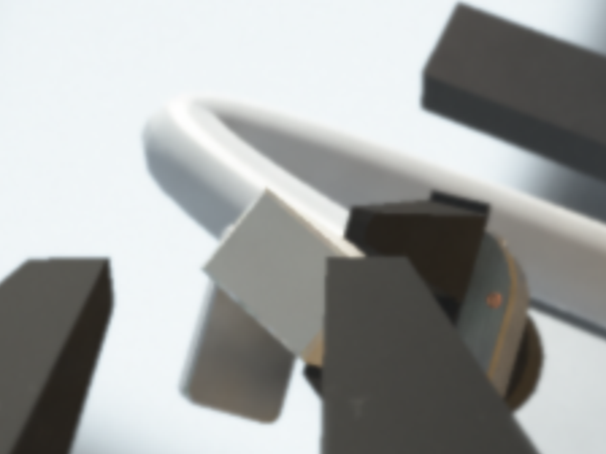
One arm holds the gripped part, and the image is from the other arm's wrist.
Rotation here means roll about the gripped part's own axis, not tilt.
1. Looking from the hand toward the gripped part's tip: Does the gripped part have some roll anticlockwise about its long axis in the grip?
yes
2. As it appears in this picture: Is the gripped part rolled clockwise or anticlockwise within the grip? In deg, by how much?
24.2 degrees clockwise
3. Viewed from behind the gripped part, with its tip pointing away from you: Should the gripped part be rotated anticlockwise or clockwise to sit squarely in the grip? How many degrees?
24.2 degrees clockwise
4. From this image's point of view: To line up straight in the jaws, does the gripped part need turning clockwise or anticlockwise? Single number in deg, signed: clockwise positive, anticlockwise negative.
-24.2
